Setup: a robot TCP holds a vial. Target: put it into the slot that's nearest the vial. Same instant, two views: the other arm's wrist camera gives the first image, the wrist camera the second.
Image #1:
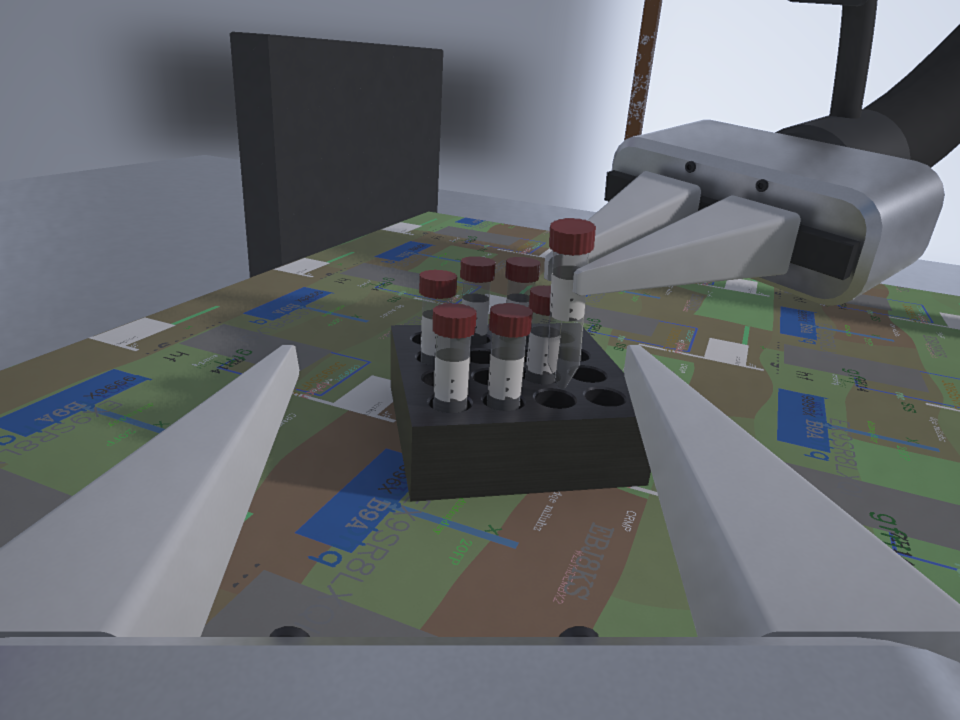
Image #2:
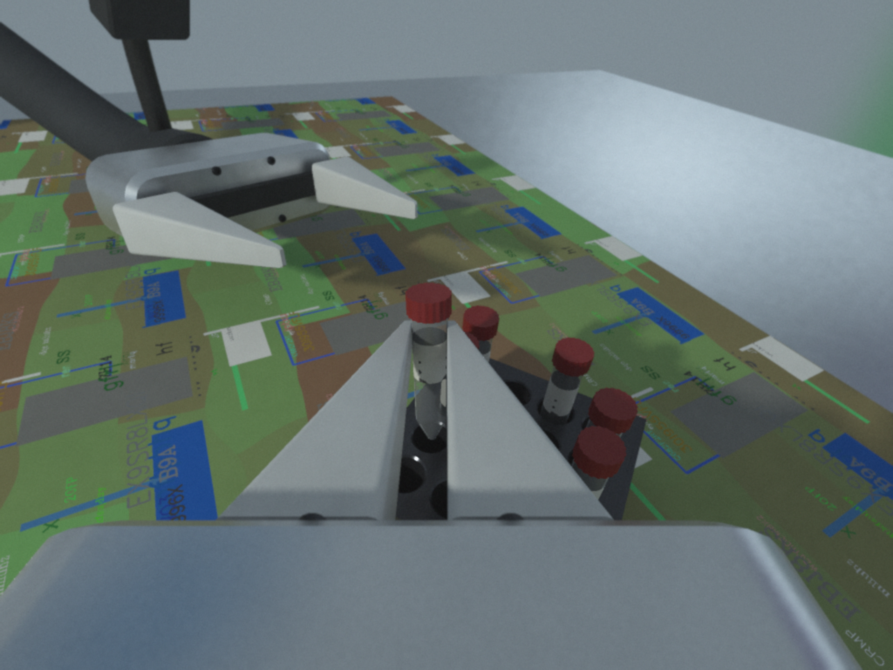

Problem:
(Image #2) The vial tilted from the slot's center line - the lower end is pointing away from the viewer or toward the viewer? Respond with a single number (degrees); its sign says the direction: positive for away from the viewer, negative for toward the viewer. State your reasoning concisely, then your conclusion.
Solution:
If it were straight, the vial would be seen about 37° from end-on
It's seen about 46° from end-on
Its top leans 46 - 37 = 9° away from the viewer, so its lower end points toward the viewer
Answer: -9
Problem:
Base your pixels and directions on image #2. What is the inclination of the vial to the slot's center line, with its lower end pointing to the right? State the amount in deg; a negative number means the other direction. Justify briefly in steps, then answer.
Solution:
Lower end at [431, 437]
50 mm back along its center line: [429, 334]
If it were straight, that would be at [437, 346]
The difference has a component of 8.6 px to the left
At about 2.86 px/mm, that's 8.6 / 2.86 = 3.0 mm
Its top leans asin(3.0 / 50) = 3° that way, so its lower end points to the right
Answer: 3
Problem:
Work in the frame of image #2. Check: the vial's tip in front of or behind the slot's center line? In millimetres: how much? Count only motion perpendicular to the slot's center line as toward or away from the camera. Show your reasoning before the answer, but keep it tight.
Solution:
Image #2: lower end at [431, 437], slot at [431, 436]
Image #1: lower end at [562, 386], slot at [555, 398]
Let g be the gap along the axis, d the offset away from image #2's camera, and s the offset to the right in image #2
s ≈ 0.3 mm
In image #2 it looks -0.3 mm out along the axis: 0.61 g + 0.79 d = -0.3
In image #1 it looks 4.9 mm out along the axis: 0.89 g - 0.33 d + 0.31 s = 4.9
Solving: g = 4.1 mm, d = -3.5 mm
Answer: in front, 3.5 mm
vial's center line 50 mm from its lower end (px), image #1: [569, 270]
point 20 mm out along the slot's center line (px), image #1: [560, 351]
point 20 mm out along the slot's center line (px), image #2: [433, 404]
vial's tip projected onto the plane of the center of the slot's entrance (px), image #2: [431, 443]
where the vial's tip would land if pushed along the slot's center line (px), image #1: [560, 395]
